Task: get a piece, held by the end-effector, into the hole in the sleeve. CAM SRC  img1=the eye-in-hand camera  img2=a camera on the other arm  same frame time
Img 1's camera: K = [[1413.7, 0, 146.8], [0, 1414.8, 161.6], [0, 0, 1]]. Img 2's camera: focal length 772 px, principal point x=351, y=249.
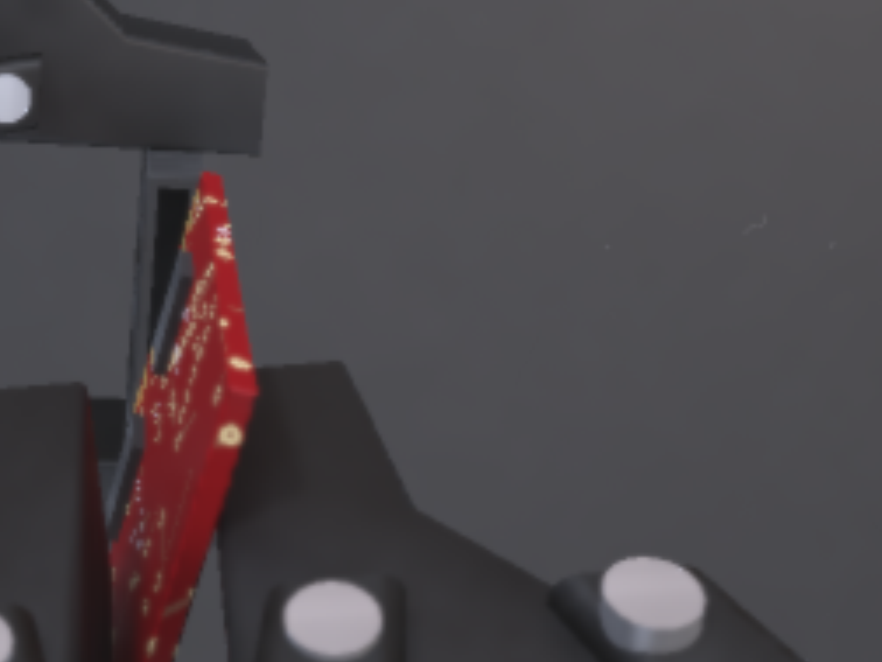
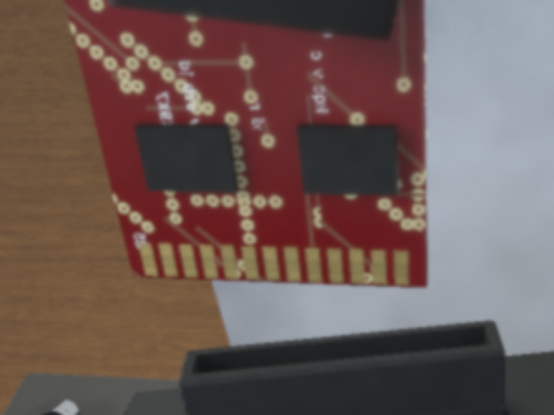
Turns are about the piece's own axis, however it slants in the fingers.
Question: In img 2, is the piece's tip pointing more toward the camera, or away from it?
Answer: Away
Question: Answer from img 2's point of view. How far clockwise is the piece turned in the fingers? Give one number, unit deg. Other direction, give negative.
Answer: 20
